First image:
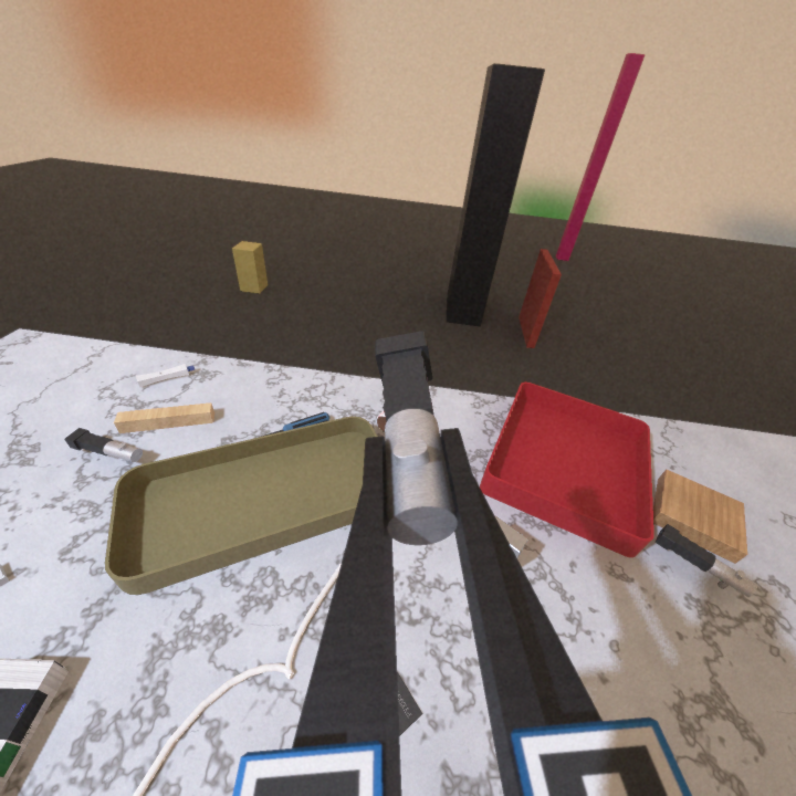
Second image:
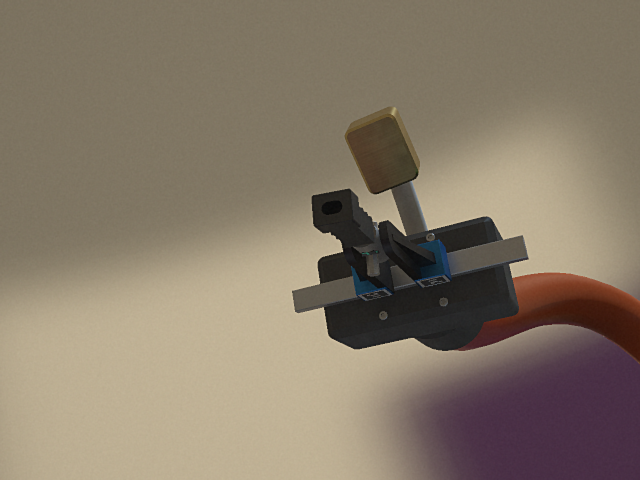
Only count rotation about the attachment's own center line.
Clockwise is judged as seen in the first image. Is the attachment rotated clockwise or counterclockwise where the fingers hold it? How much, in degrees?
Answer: 5 deg counterclockwise

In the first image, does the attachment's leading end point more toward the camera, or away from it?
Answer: Away

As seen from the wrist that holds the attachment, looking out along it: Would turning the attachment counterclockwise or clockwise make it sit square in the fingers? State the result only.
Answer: Clockwise

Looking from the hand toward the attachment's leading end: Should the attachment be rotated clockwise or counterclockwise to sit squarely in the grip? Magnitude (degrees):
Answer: 5 deg clockwise

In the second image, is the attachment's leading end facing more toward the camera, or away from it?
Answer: Toward
